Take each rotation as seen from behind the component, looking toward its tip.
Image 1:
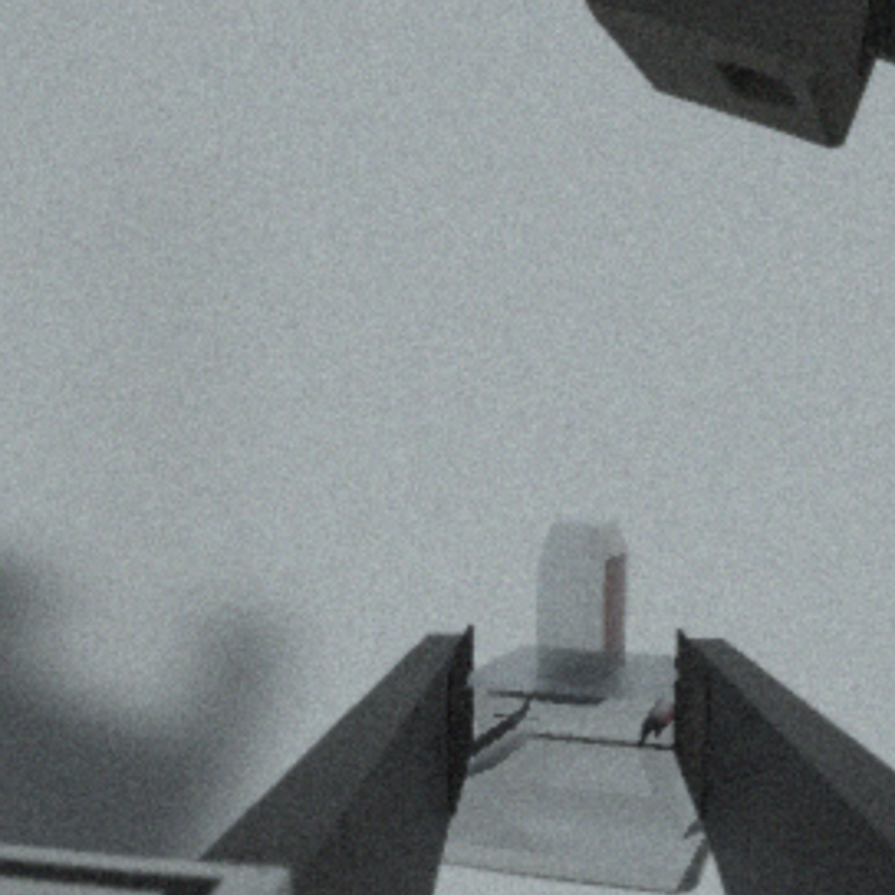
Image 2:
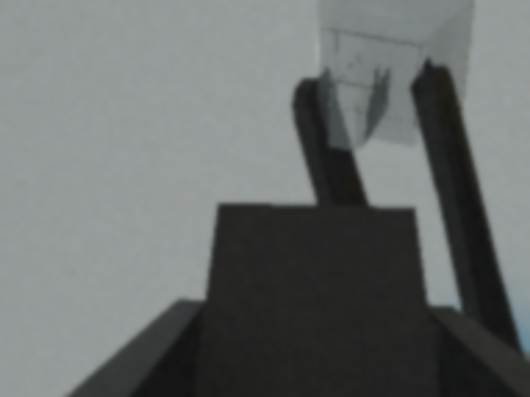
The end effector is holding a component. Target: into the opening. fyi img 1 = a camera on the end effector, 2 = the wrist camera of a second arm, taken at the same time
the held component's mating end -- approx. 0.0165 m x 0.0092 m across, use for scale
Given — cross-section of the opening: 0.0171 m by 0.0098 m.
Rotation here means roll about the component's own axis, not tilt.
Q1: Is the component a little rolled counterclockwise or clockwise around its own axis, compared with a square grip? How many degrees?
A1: counterclockwise, 17 degrees
